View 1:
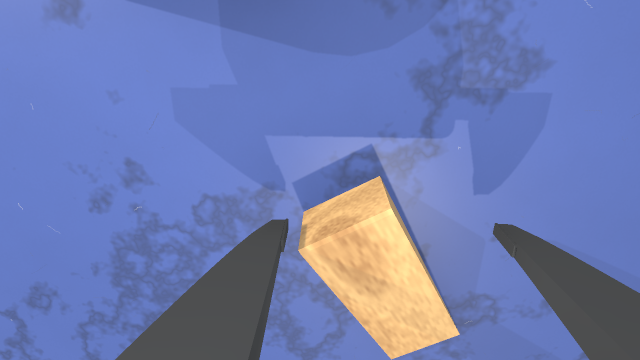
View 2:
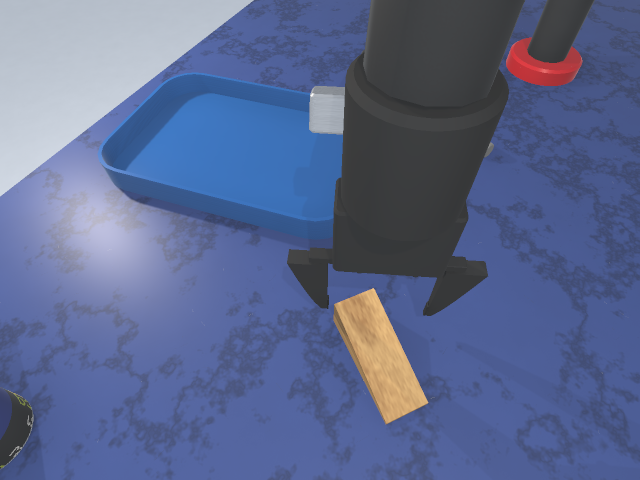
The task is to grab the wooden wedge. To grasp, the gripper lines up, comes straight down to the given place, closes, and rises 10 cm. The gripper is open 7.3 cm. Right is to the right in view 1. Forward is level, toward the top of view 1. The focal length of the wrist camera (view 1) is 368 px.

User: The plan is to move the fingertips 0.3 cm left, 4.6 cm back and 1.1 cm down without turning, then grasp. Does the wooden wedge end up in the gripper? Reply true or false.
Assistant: true

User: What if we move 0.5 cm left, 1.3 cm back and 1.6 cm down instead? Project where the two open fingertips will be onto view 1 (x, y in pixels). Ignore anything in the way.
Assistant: (282, 232) and (459, 236)
